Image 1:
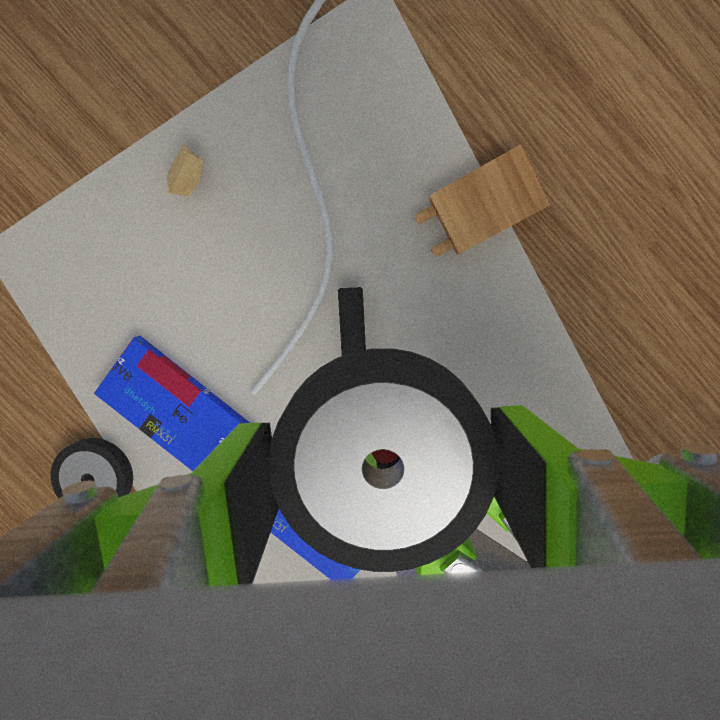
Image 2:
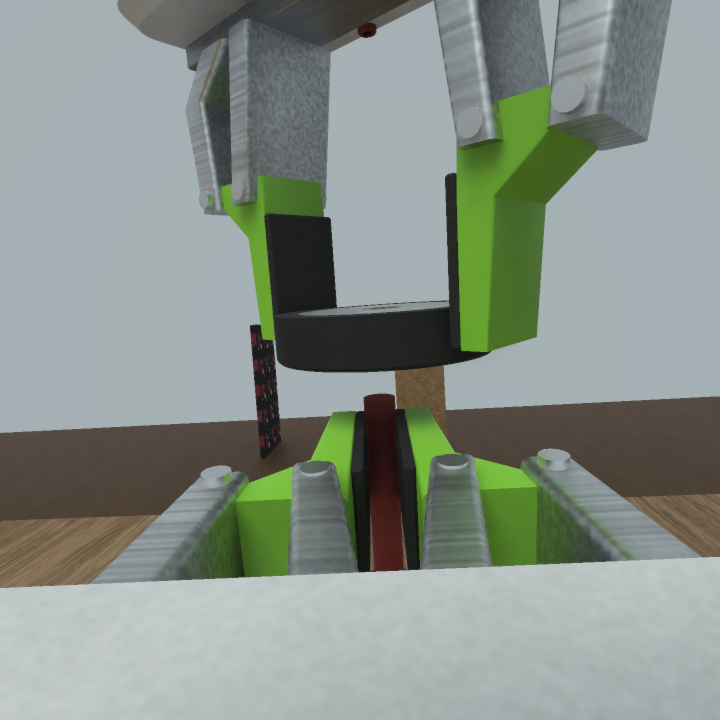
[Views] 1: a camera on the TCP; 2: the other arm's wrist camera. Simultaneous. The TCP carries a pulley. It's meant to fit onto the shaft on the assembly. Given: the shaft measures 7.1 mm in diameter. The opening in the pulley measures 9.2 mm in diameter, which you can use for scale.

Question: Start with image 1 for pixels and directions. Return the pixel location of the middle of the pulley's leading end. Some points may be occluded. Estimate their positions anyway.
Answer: (382,450)
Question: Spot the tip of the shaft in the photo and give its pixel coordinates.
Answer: (385,450)
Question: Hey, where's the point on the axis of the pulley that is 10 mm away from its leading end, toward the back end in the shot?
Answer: (383,468)
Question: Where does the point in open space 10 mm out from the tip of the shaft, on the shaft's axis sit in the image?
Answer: (386,466)
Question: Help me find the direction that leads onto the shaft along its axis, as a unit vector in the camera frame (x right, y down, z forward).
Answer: [0.02, -0.21, 0.98]
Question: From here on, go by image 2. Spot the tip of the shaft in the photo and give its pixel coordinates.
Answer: (379,397)
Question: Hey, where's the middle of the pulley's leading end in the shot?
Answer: (384,353)
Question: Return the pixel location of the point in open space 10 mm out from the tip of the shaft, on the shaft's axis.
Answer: (376,353)
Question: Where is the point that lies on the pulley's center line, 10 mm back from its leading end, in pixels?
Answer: (382,310)
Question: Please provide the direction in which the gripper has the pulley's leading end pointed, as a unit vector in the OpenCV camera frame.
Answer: [0.07, 0.99, 0.14]
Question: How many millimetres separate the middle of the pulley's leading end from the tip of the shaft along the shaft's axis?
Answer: 9.3 mm
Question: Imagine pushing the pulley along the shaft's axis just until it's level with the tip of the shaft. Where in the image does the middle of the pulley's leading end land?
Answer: (387,393)
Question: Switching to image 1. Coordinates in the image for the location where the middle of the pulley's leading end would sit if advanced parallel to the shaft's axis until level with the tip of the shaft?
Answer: (381,436)
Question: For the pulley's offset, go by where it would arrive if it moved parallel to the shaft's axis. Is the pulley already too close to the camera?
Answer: Yes
